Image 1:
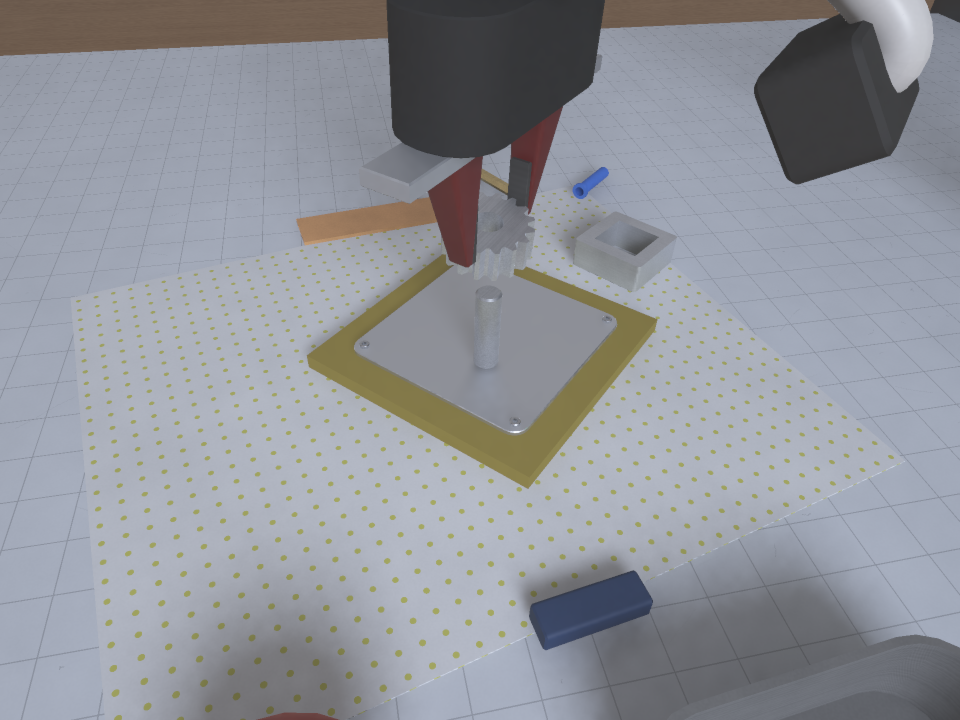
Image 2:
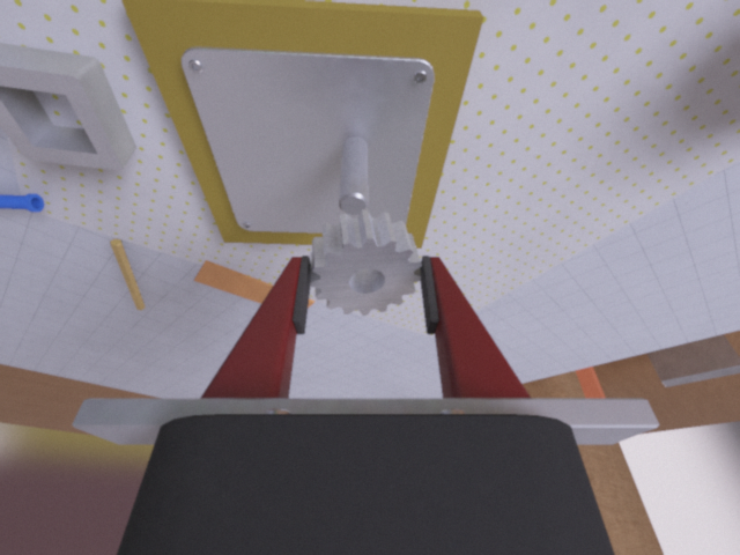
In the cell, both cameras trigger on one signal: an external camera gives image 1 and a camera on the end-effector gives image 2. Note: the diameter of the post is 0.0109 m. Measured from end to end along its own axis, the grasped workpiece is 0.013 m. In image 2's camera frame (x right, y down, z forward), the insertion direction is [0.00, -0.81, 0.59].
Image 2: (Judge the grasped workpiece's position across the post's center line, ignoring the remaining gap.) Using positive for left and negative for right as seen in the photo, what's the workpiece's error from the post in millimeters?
-4 mm

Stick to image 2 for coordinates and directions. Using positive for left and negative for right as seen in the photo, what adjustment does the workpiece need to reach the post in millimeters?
+4 mm

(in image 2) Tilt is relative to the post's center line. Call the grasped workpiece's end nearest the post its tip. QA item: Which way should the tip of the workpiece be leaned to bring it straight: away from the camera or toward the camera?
The tip should be leaned 7° toward the camera.

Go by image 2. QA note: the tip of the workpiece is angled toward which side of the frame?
Left

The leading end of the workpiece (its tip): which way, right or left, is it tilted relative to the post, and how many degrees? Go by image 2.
Left, 6°

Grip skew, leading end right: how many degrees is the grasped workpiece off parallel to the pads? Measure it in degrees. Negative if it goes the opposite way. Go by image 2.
-7
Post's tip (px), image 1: (488, 292)
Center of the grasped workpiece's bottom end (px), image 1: (486, 248)
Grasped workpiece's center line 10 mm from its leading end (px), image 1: (487, 228)
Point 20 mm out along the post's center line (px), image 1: (490, 250)
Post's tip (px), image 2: (353, 206)
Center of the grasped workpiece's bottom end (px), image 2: (362, 252)
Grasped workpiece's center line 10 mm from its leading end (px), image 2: (366, 274)
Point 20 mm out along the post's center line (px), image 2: (352, 246)
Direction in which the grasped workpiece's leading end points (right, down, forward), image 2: [-0.12, -0.73, 0.68]
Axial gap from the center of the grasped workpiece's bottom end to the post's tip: 23 mm
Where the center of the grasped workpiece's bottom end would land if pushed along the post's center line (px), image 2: (362, 206)
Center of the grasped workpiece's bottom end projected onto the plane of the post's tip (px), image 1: (484, 296)

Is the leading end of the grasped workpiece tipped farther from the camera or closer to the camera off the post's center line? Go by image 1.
Farther

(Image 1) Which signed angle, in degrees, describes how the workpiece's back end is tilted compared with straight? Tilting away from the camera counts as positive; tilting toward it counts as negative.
-9°
